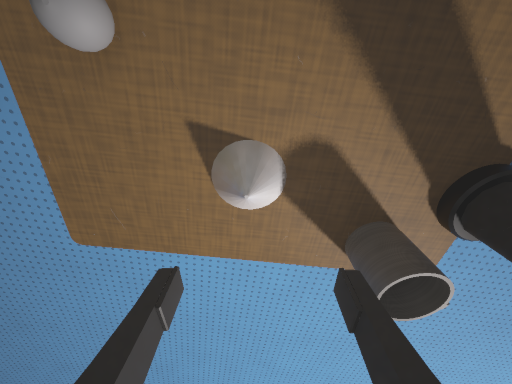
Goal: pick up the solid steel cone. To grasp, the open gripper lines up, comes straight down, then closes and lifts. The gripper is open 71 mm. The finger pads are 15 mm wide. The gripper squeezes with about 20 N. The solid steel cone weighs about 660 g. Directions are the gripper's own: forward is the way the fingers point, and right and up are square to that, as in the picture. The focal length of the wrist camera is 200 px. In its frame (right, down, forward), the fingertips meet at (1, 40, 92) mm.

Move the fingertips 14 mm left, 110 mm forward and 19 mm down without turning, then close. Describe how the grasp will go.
It slips out of the fingers as they lift.

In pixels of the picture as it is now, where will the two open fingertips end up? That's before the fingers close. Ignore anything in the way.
(209, 198) and (280, 198)

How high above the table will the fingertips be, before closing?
30 mm

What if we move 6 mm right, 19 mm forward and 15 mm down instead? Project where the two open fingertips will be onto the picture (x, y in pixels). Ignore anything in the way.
(207, 267) and (329, 268)

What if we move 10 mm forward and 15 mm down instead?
(193, 281) and (324, 282)

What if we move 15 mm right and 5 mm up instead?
(213, 269) and (372, 271)

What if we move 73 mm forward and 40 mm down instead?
(218, 239) and (299, 240)

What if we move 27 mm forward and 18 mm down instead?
(201, 261) and (315, 262)

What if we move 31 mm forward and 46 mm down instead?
(208, 285) and (309, 287)

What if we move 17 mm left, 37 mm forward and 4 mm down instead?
(177, 233) and (288, 234)

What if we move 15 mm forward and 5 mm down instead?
(192, 260) and (324, 262)
